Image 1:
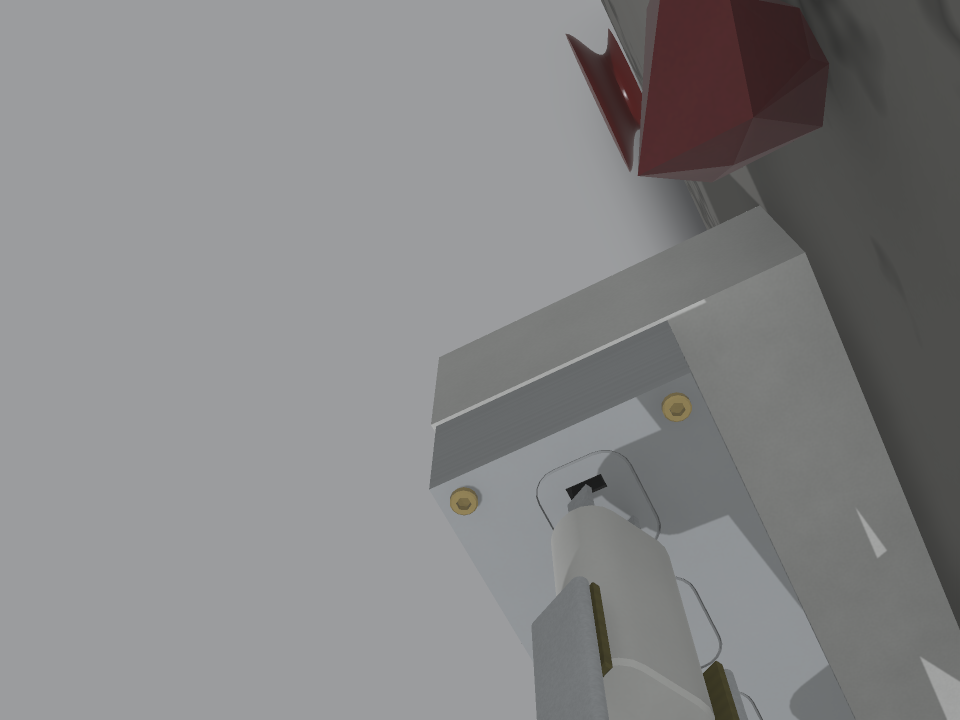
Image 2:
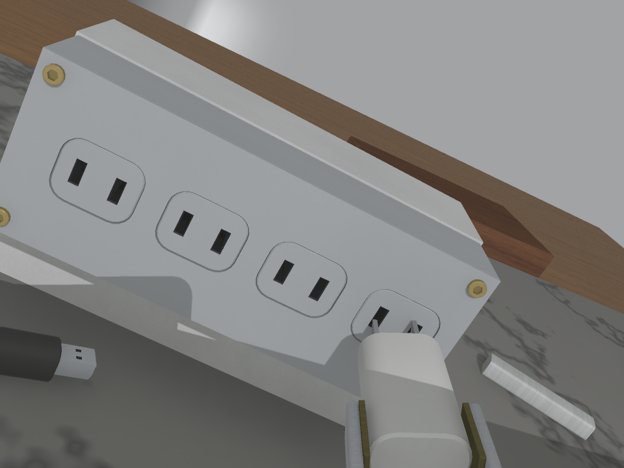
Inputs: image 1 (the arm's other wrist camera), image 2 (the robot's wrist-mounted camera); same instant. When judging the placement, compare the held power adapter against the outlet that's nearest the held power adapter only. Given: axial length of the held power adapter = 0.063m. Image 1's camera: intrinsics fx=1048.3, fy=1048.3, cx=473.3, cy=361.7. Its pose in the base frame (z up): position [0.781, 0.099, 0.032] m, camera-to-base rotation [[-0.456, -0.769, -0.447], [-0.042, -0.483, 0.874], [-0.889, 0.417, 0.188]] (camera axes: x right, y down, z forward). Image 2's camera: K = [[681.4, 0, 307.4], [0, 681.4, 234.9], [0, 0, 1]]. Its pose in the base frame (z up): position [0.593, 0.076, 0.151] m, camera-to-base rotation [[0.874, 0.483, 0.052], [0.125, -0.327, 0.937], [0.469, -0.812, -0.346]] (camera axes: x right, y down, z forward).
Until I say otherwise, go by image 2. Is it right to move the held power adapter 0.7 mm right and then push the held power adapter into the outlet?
No. Turn the held power adapter 27° clockwise, as seen from its back end. Then make that move, and guide it straight in.
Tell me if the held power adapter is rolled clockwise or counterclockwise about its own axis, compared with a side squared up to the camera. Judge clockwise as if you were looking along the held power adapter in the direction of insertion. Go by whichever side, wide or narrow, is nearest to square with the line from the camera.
Clockwise
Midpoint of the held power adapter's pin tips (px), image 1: (602, 510)
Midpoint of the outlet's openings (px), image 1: (598, 511)
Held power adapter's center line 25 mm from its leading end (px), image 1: (615, 578)
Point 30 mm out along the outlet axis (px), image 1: (614, 593)
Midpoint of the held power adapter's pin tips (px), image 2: (393, 327)
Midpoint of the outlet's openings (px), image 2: (395, 326)
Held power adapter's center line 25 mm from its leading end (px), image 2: (402, 371)
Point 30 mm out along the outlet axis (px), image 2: (406, 379)
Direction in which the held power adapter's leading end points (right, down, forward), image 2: [0.02, -0.38, 0.92]
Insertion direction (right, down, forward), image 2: [0.02, -0.38, 0.92]
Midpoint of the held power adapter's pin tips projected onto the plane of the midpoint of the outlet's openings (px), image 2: (393, 327)
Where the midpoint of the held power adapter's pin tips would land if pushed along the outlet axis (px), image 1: (602, 510)
